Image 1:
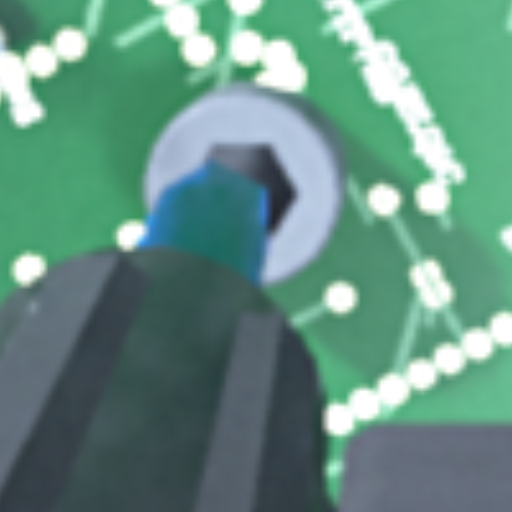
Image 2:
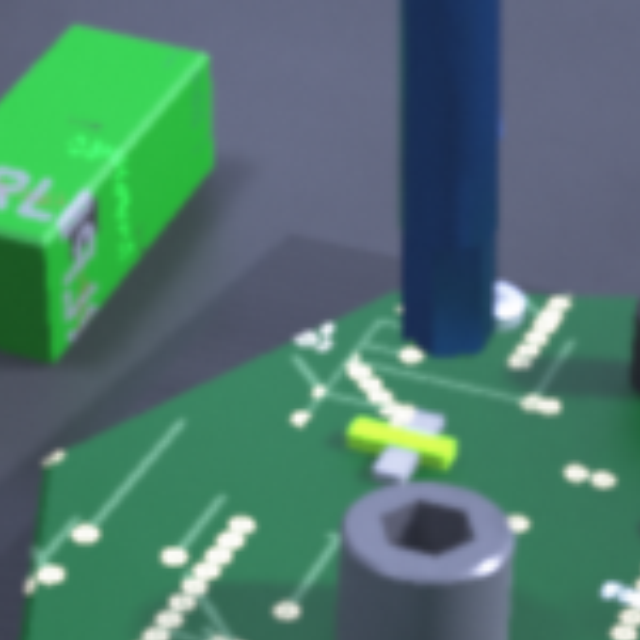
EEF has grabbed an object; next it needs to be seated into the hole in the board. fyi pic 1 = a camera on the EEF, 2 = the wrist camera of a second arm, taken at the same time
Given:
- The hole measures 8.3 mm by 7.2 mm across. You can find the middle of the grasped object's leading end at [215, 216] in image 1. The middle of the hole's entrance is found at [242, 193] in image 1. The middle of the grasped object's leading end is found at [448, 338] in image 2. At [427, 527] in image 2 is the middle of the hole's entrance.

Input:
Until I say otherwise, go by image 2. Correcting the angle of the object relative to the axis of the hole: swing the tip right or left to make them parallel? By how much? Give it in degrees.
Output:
left, 3°
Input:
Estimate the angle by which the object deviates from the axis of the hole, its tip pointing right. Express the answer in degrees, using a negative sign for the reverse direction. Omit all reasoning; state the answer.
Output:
3
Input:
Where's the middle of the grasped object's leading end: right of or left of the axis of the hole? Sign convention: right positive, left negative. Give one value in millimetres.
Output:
1
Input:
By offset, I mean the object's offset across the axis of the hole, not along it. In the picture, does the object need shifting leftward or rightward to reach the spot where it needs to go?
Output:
It needs shifting leftward.
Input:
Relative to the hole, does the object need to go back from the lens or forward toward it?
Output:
Back from the lens, 1 mm.
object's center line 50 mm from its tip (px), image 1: [153, 397]
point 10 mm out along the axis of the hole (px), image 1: [227, 214]
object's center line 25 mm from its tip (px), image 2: [450, 49]
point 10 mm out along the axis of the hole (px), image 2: [434, 418]
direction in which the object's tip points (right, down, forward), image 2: [-0.01, 0.95, 0.30]
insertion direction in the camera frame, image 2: [-0.06, 0.96, 0.28]
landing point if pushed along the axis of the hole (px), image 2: [436, 533]
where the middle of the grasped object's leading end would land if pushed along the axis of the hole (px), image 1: [242, 178]
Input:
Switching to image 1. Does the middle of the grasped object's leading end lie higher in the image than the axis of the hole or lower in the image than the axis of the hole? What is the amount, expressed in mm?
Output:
higher, 1 mm
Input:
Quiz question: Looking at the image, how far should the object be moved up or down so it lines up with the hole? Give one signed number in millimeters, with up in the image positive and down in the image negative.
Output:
-1 mm
